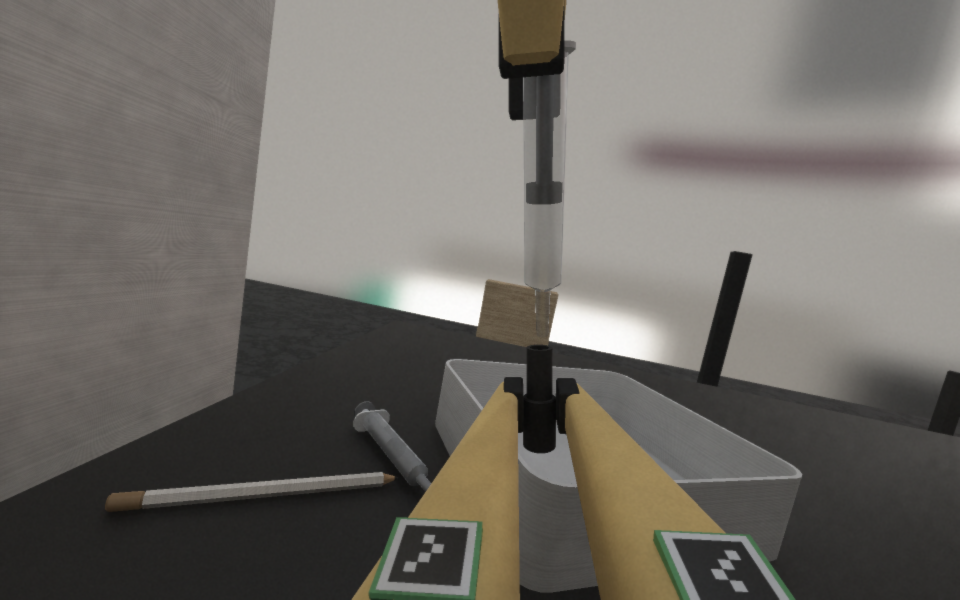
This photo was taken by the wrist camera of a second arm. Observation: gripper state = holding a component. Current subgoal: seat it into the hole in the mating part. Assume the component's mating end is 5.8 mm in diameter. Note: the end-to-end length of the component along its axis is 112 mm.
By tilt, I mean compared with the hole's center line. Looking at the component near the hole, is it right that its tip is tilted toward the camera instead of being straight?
No

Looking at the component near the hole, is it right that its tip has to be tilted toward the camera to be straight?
Yes

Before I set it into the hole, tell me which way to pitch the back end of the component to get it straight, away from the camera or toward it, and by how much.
Away from the camera by 16°

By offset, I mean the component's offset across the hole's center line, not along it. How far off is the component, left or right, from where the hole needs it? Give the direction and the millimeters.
1.1 mm right

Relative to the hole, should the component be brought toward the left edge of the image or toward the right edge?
It should be brought toward the left edge.

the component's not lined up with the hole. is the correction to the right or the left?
to the left
